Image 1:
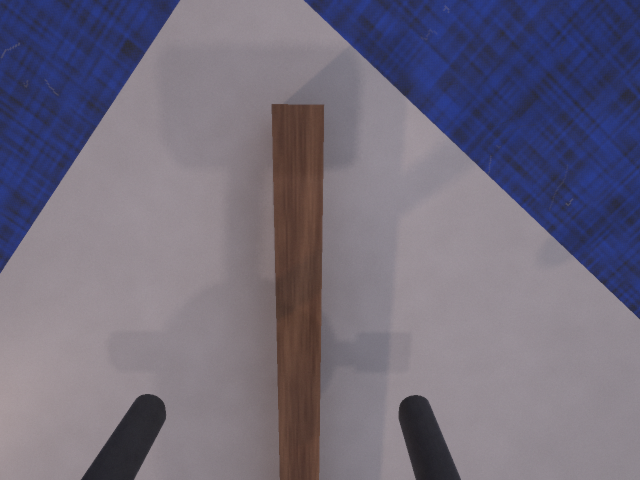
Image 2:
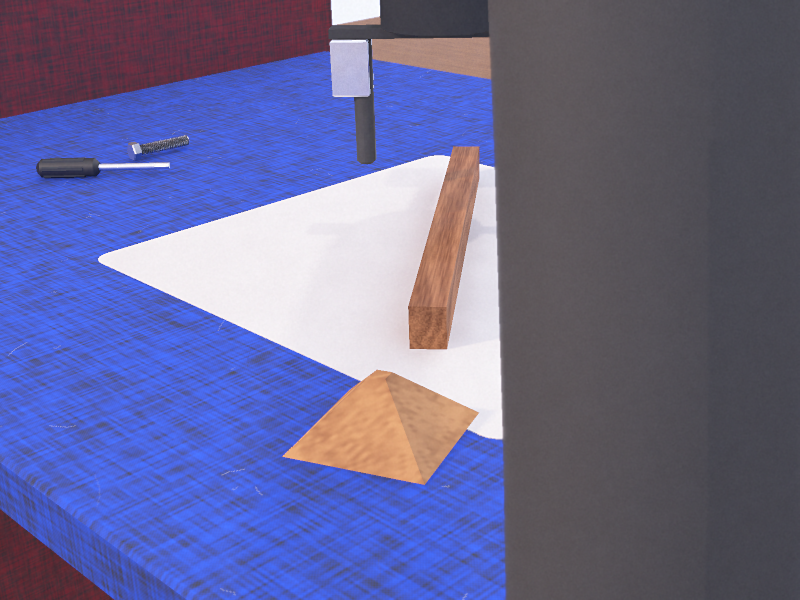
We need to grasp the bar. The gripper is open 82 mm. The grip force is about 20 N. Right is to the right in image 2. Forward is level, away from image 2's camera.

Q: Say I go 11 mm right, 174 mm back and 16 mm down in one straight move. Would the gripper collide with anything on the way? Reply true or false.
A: false
